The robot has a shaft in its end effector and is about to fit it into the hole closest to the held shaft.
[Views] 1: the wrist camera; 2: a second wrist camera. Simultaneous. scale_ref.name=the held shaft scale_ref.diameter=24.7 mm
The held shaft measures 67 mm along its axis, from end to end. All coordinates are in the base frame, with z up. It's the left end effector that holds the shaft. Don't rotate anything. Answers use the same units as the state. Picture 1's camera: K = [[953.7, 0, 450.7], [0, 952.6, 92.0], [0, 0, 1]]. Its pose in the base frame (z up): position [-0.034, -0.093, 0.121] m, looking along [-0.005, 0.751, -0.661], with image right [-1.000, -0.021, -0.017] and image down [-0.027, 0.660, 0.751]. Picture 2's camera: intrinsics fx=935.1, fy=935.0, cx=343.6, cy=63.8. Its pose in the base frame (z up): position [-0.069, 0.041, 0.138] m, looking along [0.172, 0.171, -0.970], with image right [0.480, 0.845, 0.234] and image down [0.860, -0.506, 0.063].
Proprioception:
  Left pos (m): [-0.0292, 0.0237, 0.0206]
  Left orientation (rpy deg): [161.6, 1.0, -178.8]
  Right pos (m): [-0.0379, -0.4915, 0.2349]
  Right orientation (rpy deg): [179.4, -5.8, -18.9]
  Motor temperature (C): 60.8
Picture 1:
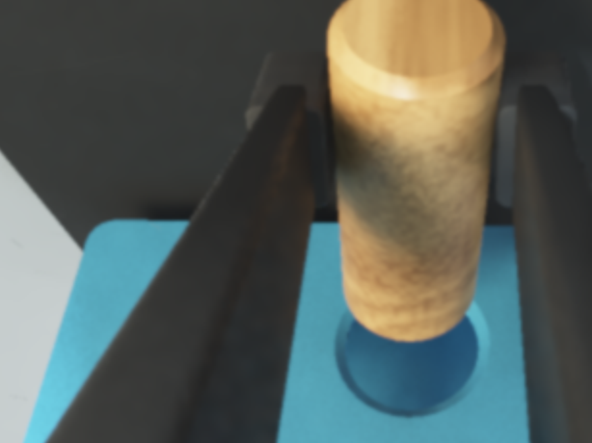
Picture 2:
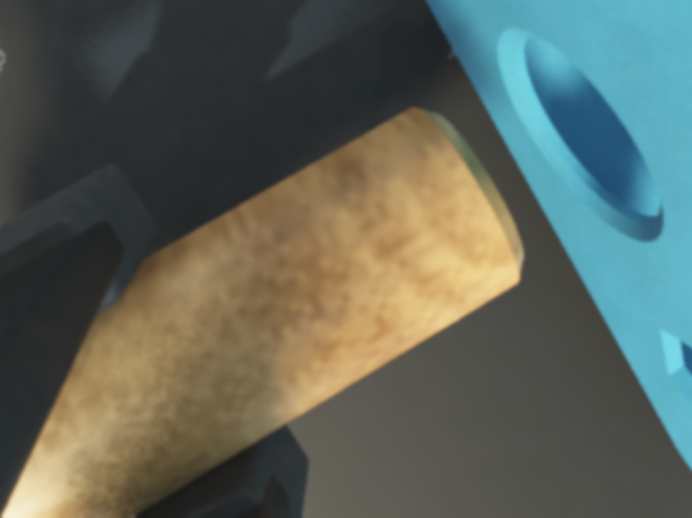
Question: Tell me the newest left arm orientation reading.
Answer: [161.6, 1.0, -178.8]
